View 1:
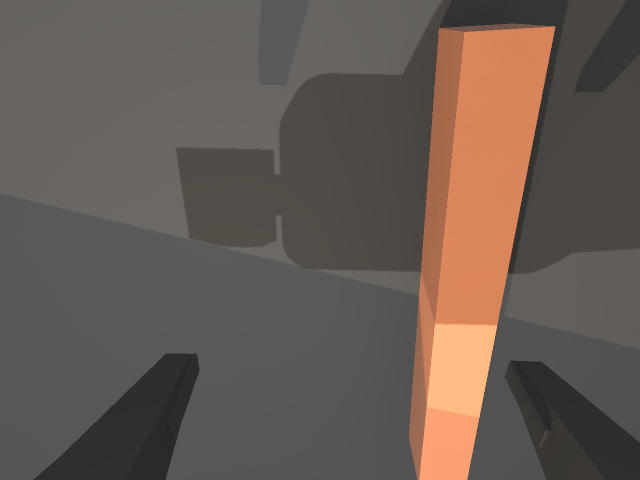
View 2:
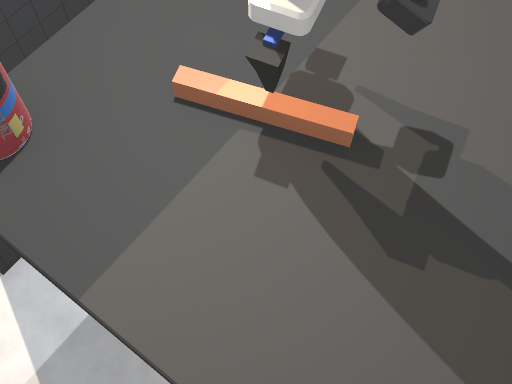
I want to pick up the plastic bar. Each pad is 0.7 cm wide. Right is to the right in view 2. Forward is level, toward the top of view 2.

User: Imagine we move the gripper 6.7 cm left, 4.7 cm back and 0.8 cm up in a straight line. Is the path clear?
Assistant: Yes.
